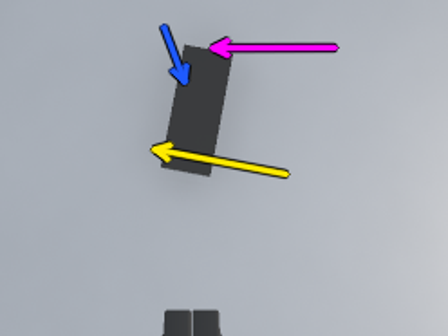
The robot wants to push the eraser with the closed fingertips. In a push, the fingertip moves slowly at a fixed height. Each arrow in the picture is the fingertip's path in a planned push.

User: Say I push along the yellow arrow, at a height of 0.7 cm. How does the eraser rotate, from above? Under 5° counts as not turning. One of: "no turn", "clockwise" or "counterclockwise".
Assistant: clockwise
